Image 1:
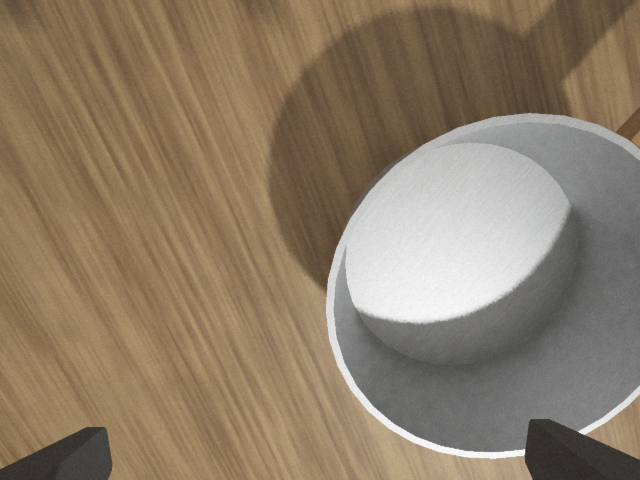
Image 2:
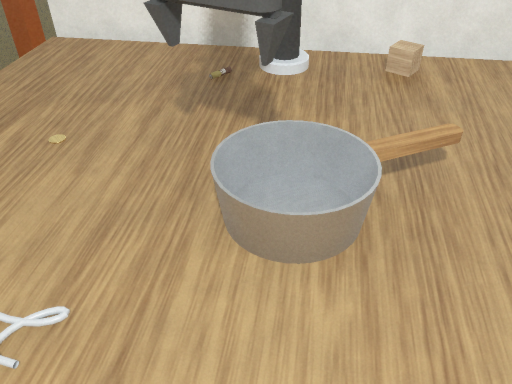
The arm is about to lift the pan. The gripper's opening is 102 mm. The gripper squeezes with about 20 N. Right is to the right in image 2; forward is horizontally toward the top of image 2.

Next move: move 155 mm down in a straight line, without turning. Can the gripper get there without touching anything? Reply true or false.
false
